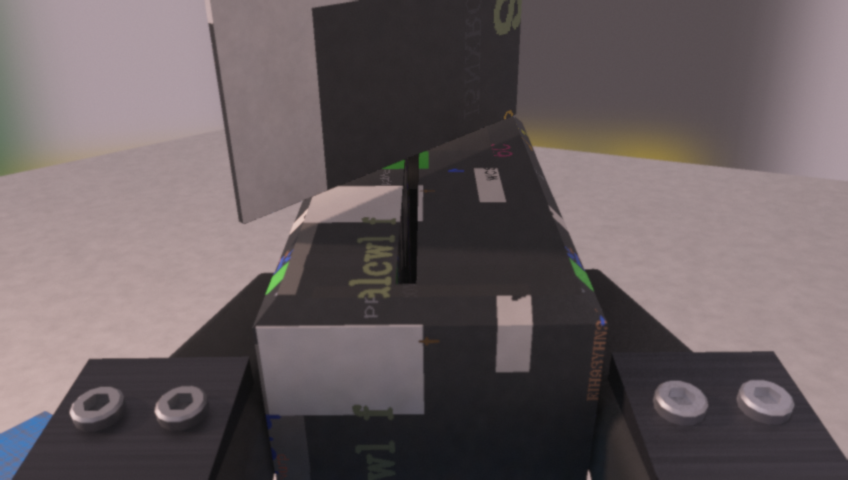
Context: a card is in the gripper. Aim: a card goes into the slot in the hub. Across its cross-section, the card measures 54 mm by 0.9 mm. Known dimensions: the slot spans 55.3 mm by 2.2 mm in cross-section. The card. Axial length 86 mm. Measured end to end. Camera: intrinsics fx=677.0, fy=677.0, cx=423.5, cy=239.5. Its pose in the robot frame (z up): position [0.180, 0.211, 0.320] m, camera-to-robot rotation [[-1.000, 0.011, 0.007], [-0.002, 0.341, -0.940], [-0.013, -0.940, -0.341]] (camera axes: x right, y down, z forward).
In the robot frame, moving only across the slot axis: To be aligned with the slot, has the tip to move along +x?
no
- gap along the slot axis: 2.0 mm
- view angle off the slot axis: 68 degrees
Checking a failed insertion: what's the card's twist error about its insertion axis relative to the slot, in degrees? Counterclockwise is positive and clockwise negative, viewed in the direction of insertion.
-41°
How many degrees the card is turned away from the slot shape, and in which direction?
41° clockwise
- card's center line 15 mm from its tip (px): [400, 49]
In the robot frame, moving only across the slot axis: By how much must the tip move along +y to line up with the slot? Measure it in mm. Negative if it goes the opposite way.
2.8
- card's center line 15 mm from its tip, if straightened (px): [400, 49]
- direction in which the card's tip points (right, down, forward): [0.01, 0.89, 0.46]
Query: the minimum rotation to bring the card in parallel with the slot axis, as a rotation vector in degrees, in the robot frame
[0, 0, 0]
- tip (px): [403, 159]
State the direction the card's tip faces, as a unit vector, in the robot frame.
[0.00, -0.13, -0.99]
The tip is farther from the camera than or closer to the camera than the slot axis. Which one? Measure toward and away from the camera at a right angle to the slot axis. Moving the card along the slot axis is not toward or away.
farther
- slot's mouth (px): [410, 180]
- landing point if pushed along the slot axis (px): [403, 172]
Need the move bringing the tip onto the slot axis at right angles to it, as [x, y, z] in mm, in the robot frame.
[-1.0, 2.8, -0.4]
